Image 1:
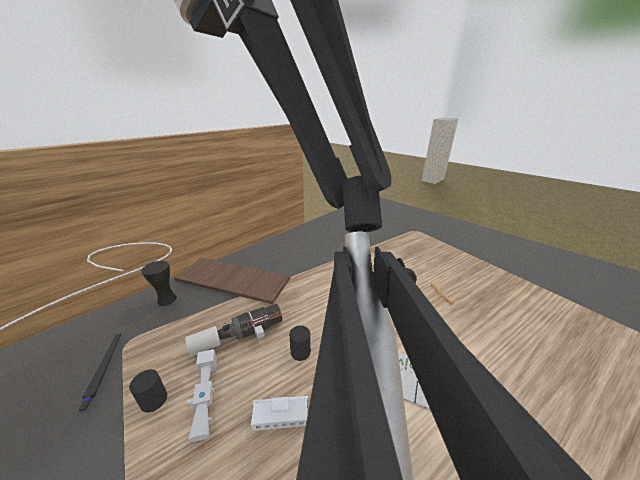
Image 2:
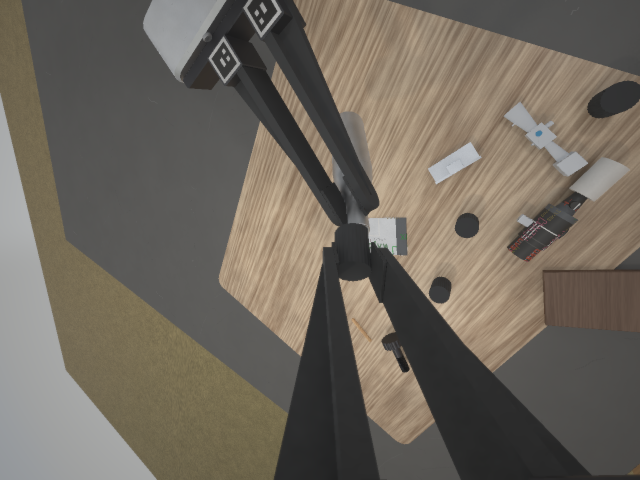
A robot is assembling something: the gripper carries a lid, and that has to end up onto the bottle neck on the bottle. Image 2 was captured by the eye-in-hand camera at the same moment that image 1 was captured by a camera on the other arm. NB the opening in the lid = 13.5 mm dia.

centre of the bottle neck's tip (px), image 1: (356, 234)
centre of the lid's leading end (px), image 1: (363, 228)
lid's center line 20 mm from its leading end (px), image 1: (360, 191)
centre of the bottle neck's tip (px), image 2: (359, 231)
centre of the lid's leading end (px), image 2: (351, 234)
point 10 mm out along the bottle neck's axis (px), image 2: (360, 245)
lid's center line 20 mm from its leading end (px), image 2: (352, 264)
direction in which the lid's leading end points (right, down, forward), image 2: [0.04, -0.78, 0.63]
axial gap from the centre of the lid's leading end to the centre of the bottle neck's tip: 2 mm
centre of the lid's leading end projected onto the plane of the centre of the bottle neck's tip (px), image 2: (350, 230)
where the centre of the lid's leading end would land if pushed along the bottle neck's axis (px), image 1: (364, 232)
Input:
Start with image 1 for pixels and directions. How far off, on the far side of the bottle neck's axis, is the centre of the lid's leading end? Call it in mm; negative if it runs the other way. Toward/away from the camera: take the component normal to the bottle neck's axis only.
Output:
-3
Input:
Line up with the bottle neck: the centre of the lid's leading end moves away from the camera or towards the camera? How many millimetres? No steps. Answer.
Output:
away, 3 mm
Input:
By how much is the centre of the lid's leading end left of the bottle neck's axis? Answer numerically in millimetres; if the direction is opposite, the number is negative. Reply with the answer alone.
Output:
-4
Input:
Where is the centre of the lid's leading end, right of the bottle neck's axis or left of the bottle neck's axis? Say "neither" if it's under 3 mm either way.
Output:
right
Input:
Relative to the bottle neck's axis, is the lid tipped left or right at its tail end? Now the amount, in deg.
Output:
right, 1.6 deg
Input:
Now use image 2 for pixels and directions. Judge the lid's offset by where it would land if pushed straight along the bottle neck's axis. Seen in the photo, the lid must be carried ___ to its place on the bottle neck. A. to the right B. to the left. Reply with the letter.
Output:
A
